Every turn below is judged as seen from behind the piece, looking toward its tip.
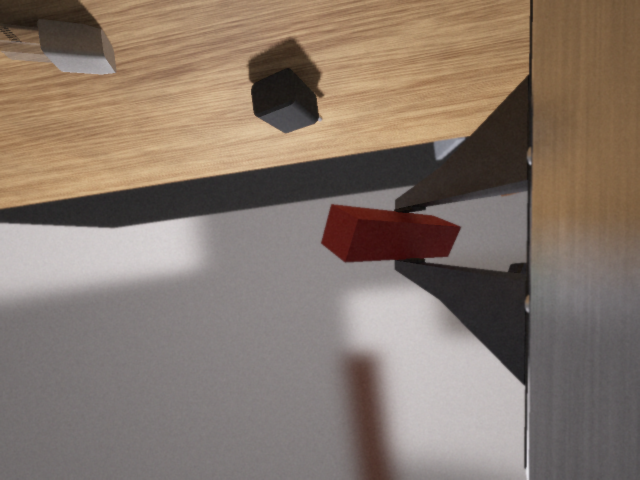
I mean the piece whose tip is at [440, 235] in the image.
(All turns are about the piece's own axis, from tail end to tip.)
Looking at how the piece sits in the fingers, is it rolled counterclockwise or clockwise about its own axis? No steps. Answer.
Clockwise
